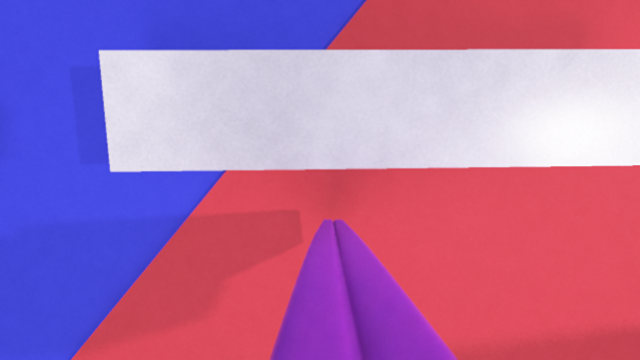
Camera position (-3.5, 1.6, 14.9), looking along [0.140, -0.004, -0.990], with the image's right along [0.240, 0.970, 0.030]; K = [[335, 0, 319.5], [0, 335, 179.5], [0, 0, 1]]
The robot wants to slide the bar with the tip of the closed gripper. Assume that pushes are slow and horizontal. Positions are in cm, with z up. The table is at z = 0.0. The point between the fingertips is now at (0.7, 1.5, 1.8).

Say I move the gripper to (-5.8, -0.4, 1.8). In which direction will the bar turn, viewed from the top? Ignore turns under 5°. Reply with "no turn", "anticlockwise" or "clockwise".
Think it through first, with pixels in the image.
The push goes from (332, 236) to (244, 87).
In the image, it goes mostly up.
The center of mass is at (374, 113).
The push's line passes left of the center of mass.
Pushing up, left of the center of mass, turns it clockwise.
Answer: clockwise

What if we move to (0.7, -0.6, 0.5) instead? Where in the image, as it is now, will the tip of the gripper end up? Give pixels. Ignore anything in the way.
(284, 238)
